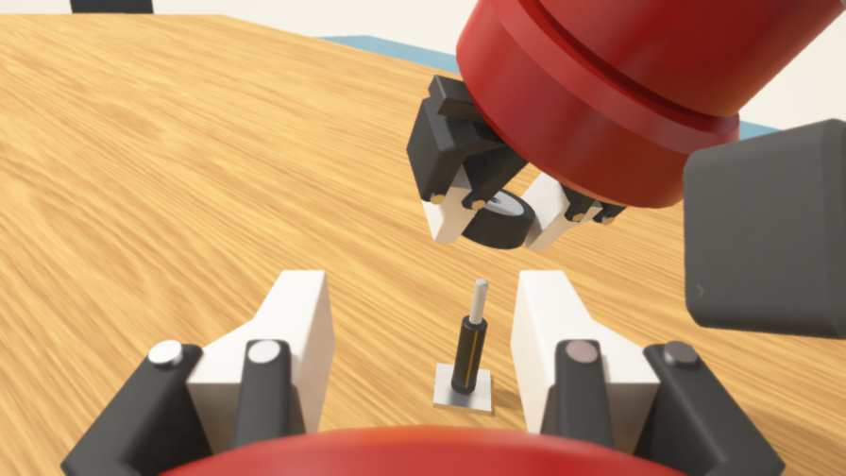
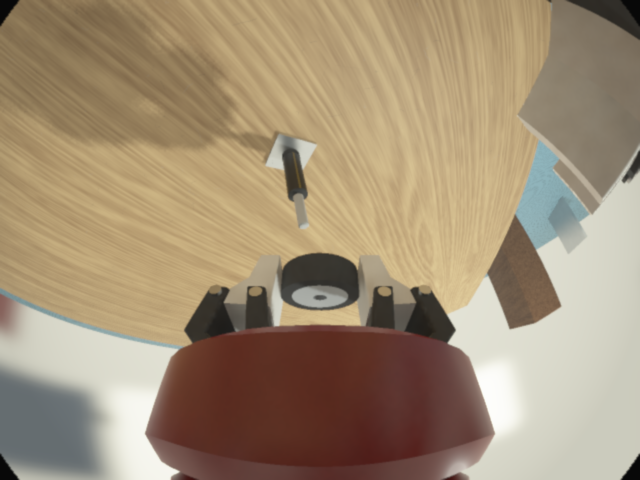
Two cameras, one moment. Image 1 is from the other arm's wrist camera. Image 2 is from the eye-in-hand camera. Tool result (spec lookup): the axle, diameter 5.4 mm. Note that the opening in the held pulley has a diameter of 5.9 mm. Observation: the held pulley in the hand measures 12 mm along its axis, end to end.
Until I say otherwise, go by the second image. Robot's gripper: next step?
Swing the held pulley's rear end 11° to the right and 5° away from the viewer, pivoting on its leading end. Move the held pulley 3 mm to the left and 2 mm toward the viewer. Then slide it straight on.
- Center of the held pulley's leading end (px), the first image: [483, 227]
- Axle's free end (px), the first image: [482, 281]
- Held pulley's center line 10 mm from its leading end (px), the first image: [492, 205]
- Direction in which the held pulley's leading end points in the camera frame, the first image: [-0.30, 0.84, 0.45]
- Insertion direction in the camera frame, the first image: [-0.10, 0.87, 0.47]
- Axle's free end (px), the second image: [303, 226]
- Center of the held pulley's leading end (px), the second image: [319, 272]
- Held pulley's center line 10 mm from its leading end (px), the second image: [319, 292]
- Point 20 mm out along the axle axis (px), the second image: [310, 262]
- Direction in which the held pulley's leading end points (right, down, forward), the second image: [0.00, -0.80, 0.59]
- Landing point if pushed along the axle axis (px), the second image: [310, 227]
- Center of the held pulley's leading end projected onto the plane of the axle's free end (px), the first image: [473, 280]
